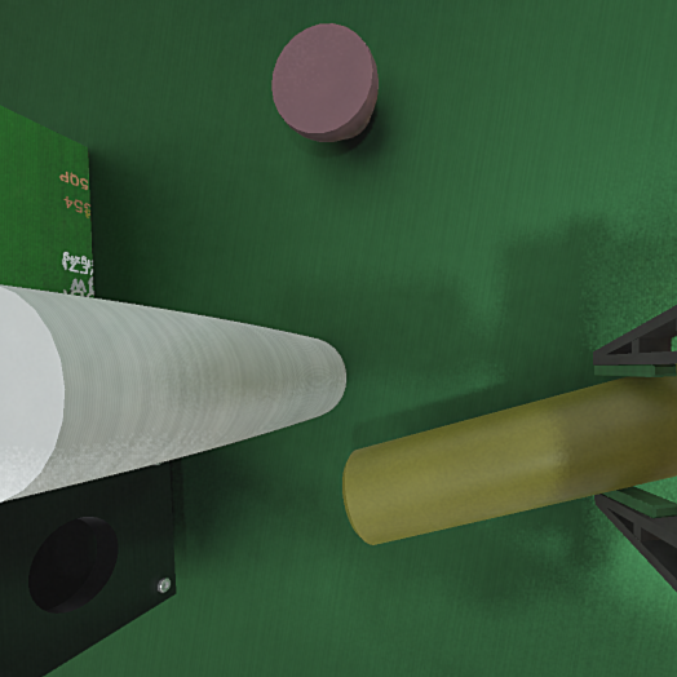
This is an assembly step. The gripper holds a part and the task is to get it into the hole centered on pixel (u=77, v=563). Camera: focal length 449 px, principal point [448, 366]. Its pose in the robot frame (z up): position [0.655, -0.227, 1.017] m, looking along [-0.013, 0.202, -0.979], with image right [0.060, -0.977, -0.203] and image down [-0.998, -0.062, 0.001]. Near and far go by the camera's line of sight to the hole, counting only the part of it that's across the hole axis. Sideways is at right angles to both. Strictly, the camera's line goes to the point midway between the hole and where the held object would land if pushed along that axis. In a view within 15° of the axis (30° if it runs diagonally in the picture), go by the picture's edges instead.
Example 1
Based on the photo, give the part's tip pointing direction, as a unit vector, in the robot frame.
[-0.34, 0.94, 0.02]
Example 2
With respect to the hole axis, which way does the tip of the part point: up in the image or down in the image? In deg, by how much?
Down, 12 degrees
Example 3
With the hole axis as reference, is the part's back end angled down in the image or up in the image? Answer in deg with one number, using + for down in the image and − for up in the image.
-12
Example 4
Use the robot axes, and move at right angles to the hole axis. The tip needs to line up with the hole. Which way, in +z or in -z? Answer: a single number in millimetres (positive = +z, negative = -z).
7.2
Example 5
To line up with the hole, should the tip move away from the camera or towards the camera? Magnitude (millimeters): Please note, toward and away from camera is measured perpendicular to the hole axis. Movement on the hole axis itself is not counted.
Towards, 1.6 mm
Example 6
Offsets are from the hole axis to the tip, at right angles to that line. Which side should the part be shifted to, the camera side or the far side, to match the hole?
The camera side, 1.6 mm.
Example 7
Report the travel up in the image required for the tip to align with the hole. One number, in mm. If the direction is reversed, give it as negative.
-16.5
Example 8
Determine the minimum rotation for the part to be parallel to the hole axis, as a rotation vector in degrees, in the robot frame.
[-1, 0, -13]
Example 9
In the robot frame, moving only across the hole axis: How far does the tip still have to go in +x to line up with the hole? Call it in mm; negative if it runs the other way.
-14.8
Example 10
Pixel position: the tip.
[362, 496]
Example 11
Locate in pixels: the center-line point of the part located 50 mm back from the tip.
[566, 446]
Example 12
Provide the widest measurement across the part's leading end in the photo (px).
84 px
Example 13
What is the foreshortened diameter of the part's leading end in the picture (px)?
35 px
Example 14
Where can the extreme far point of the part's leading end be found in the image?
[378, 499]
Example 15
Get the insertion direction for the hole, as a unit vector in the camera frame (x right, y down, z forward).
[-0.98, 0.06, 0.20]
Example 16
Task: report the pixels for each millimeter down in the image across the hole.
4.3
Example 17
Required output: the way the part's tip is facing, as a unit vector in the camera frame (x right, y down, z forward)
[-0.94, 0.28, 0.18]
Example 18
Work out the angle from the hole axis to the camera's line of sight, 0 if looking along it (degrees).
41 degrees
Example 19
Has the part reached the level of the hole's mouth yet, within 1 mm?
No
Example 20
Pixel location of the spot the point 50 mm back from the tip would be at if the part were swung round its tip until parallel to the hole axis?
[575, 496]
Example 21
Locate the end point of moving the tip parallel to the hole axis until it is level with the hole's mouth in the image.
[100, 497]
